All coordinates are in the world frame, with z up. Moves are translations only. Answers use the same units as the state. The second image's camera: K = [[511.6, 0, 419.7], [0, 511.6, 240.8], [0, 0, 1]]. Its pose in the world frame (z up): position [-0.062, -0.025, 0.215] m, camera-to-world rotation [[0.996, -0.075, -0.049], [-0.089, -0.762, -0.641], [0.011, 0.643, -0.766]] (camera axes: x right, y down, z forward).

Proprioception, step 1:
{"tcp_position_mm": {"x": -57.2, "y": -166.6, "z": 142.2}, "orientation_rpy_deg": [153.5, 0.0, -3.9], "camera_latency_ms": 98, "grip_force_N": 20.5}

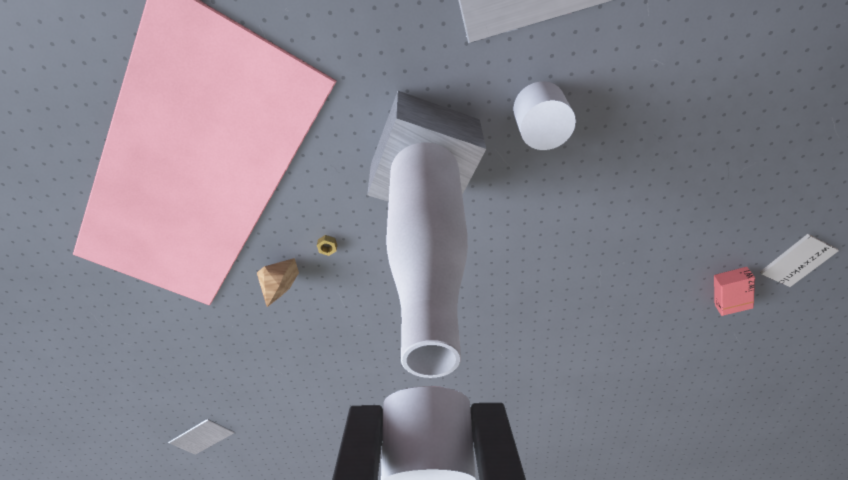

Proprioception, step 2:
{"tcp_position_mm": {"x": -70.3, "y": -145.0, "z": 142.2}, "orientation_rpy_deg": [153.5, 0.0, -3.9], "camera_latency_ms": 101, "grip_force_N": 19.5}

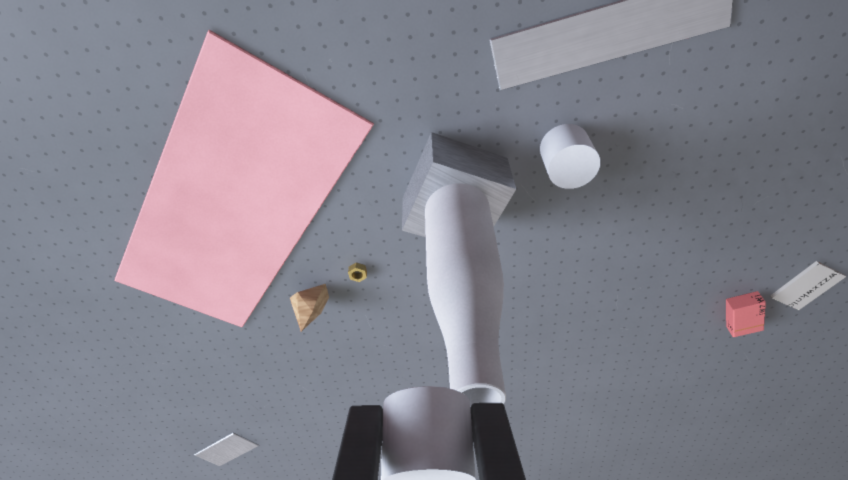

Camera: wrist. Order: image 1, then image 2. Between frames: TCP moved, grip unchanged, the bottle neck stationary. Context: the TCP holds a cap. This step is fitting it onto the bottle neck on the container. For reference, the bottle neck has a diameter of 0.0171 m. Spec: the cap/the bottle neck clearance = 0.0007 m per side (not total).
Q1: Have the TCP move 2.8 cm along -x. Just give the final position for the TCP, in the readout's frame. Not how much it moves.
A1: {"x": -98.3, "y": -145.0, "z": 142.2}
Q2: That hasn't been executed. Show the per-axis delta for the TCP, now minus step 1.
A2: {"x": -13.1, "y": 21.6, "z": 0.0}
